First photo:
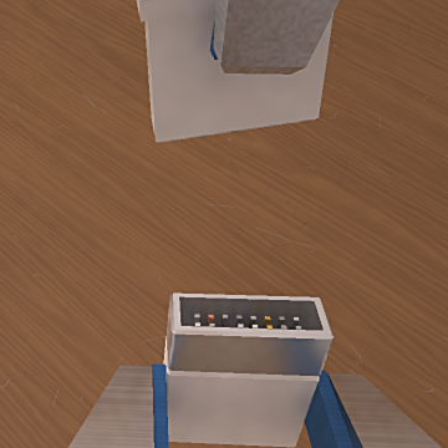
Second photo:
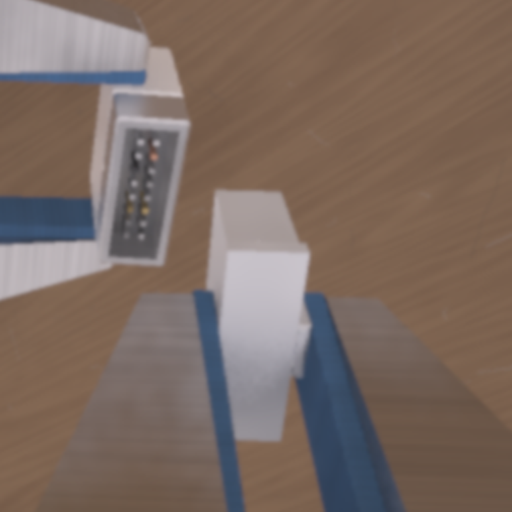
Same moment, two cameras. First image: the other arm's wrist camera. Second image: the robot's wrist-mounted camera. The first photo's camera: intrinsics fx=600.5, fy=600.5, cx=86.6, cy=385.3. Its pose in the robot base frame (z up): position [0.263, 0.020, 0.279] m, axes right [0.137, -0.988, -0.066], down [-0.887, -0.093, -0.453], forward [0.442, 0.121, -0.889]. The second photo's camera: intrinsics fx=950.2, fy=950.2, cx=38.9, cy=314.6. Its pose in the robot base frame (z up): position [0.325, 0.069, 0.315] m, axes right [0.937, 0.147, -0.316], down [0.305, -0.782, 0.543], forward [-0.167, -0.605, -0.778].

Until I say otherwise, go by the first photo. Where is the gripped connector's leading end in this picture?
(231, 120)
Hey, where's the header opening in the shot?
(248, 313)
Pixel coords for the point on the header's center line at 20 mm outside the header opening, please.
(278, 177)
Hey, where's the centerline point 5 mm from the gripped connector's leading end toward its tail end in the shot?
(232, 77)
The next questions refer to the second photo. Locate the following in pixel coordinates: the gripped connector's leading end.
(238, 272)
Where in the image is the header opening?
(142, 197)
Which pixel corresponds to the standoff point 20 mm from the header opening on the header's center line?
(157, 288)
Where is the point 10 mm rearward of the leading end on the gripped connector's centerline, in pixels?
(248, 320)
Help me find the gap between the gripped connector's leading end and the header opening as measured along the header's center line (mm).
24
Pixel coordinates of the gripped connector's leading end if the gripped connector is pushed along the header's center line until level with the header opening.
(207, 164)
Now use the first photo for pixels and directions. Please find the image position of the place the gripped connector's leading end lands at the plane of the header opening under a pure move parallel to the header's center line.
(207, 281)
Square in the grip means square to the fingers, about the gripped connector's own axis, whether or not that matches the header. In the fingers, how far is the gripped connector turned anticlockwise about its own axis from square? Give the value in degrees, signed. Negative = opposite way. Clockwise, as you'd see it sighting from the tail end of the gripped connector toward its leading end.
0.1
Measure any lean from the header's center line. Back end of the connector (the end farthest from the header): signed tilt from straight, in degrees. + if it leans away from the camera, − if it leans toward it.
-6.2°
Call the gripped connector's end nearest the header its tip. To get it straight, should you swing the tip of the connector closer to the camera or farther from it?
closer
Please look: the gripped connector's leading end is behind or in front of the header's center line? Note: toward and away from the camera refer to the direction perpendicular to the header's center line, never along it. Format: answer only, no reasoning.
behind
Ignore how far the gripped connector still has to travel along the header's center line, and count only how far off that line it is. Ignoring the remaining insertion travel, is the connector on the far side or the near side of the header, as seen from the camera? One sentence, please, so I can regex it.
It is on the far side.
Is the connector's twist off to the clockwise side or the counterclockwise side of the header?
counterclockwise
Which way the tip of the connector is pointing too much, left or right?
It points too much to the right.
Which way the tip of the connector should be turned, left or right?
It should be turned to the left.
